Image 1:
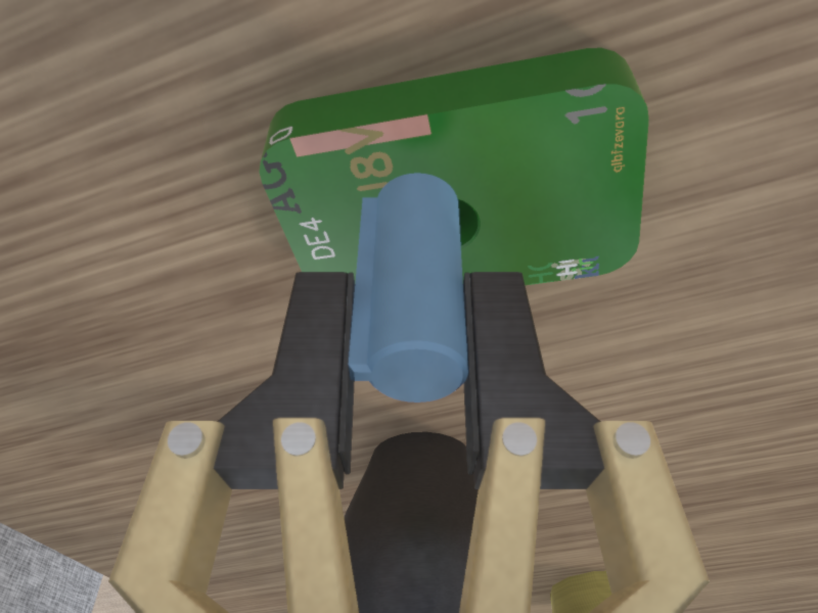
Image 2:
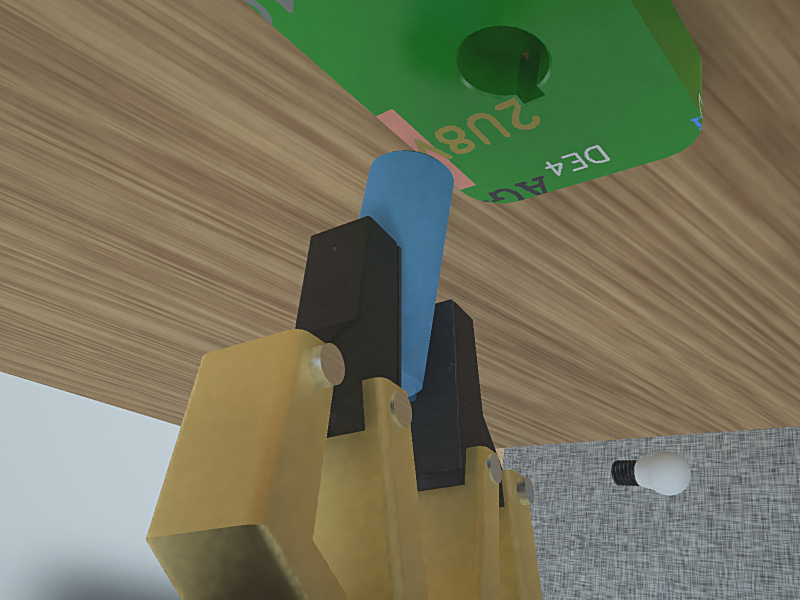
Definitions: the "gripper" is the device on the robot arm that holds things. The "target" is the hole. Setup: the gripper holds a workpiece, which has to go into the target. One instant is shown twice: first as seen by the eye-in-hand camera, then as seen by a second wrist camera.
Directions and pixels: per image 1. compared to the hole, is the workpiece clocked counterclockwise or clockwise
clockwise
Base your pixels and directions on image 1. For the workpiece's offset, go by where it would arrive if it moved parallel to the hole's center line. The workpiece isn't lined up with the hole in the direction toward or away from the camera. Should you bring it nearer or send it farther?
Farther
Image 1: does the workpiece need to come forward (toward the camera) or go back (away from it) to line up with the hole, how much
back, 18.1 mm
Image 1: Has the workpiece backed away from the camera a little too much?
No
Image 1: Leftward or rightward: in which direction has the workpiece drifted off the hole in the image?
Leftward
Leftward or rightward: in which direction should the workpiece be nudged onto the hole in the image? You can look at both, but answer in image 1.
Rightward
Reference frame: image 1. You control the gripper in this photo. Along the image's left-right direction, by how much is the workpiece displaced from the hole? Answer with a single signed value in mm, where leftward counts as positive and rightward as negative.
+5.1 mm
